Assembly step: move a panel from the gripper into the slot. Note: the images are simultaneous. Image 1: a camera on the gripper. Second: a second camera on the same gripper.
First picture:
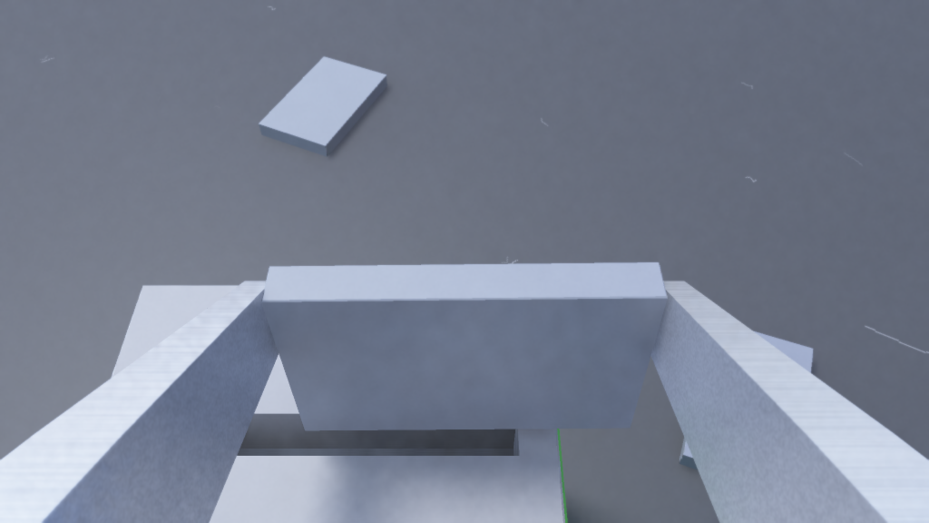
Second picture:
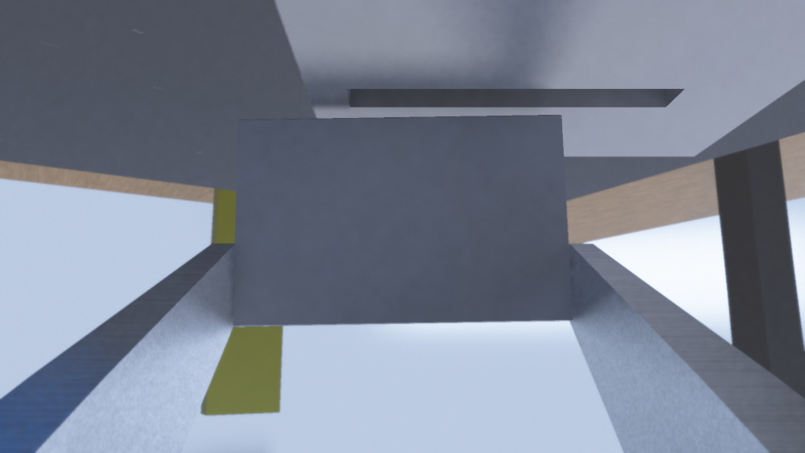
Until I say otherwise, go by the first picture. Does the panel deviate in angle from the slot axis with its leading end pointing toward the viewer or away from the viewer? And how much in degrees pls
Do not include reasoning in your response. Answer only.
3.0° toward

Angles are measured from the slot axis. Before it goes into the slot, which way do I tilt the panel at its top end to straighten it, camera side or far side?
Camera side

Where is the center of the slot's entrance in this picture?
[356, 434]

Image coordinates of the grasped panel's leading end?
[467, 413]

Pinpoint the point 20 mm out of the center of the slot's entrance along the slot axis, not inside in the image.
[342, 379]

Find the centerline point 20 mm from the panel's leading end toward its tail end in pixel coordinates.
[465, 349]

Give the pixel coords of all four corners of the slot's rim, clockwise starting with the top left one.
[199, 413], [517, 413], [519, 455], [189, 455]

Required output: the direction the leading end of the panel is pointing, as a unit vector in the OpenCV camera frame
[0.02, 0.67, 0.74]

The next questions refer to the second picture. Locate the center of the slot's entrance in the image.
[511, 98]

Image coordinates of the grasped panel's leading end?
[399, 122]

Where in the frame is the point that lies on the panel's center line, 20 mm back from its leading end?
[401, 228]

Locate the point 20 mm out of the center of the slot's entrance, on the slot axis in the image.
[515, 203]

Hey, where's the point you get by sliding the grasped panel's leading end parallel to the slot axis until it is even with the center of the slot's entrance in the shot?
[399, 103]

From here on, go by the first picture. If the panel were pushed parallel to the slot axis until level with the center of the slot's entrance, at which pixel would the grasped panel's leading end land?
[467, 423]

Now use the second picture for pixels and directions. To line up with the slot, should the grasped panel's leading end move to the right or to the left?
Right

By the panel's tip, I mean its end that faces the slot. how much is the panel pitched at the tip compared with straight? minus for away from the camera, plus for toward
+3.0°

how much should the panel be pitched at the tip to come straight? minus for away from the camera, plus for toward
-3.0°
